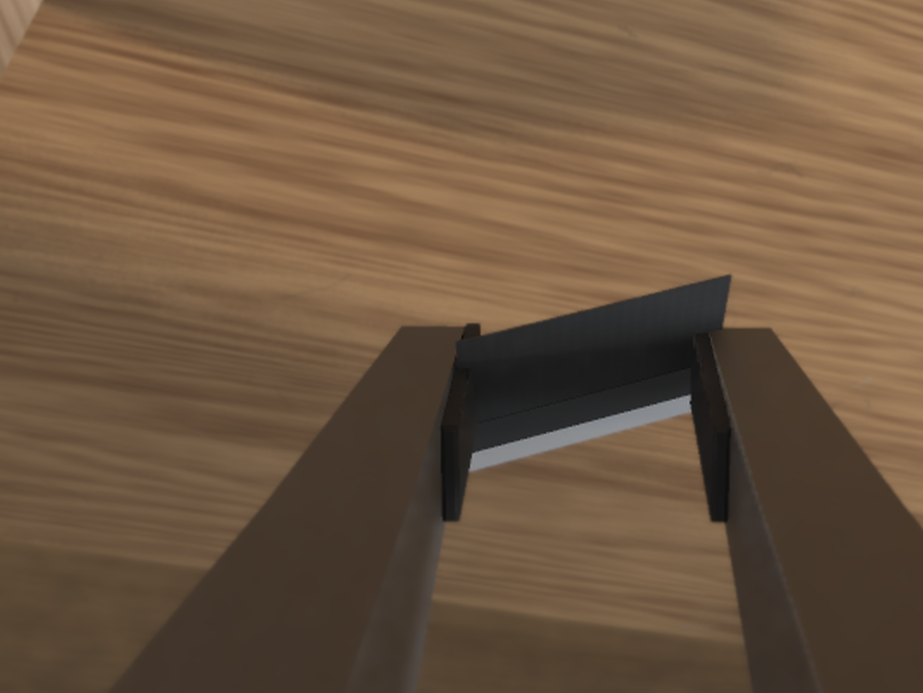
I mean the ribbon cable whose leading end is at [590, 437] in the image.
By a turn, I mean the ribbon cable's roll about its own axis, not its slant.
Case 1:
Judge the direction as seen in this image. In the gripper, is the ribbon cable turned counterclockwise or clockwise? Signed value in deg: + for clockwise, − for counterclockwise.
-17.4

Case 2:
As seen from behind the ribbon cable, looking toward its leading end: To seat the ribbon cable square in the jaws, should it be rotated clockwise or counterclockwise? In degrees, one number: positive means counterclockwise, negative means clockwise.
-17.4
